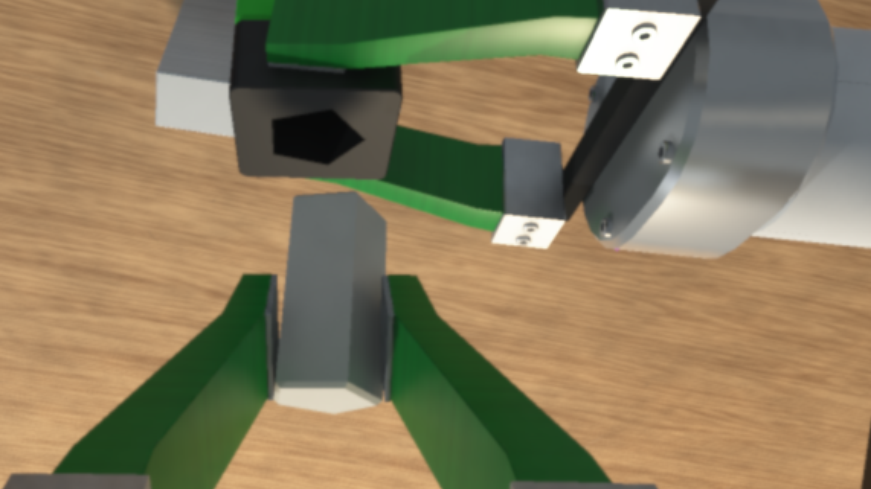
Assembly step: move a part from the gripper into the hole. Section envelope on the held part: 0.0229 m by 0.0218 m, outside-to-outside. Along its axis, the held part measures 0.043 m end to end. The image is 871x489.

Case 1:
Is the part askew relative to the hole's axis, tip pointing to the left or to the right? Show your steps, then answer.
Tip at [334, 212]
30 mm back along its center line: [326, 337]
If it were straight, that would be at [334, 338]
The difference has a component of 8.1 px to the left
At about 4.79 px/mm, that's 8.1 / 4.79 = 1.7 mm
Its back end leans asin(1.7 / 30) = 3° that way, so its tip points to the right
So: Right

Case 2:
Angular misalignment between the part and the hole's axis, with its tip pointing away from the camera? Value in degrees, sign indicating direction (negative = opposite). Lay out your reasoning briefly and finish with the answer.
If it were straight, the part would be seen about 61° from end-on
It's seen about 61° from end-on
Its back end leans 61 - 61 = 0°
So: 0

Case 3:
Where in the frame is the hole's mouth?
[314, 138]

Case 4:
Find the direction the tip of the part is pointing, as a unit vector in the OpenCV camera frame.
[0.08, -0.88, 0.48]

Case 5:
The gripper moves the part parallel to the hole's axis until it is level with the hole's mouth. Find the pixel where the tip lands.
[334, 138]

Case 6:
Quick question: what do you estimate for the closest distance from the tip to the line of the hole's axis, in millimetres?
5.0 mm
